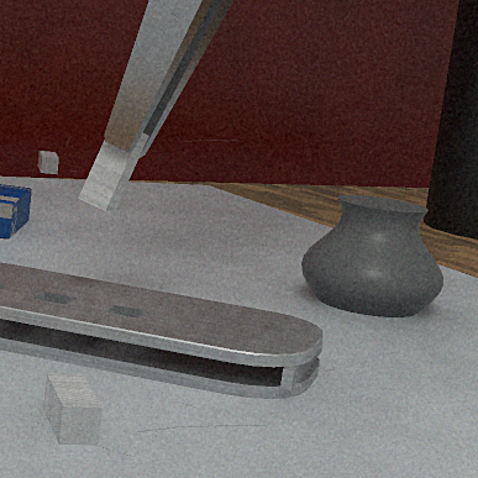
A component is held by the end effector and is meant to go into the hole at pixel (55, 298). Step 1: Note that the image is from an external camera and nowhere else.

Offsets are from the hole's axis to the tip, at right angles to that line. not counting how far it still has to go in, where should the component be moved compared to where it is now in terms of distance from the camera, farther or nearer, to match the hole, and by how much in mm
nearer, 6 mm
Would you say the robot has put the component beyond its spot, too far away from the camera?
Yes
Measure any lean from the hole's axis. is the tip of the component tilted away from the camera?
no
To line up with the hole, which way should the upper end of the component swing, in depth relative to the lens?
Toward the lens
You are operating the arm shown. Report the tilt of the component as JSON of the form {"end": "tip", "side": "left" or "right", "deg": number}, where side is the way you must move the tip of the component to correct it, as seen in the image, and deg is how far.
{"end": "tip", "side": "right", "deg": 18}
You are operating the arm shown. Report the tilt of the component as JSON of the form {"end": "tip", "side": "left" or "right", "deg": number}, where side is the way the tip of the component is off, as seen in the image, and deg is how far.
{"end": "tip", "side": "left", "deg": 18}
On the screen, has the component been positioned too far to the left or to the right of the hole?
It has been positioned too far to the right.
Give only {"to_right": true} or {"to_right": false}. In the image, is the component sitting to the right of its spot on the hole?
{"to_right": true}
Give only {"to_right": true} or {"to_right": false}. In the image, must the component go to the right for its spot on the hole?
{"to_right": false}
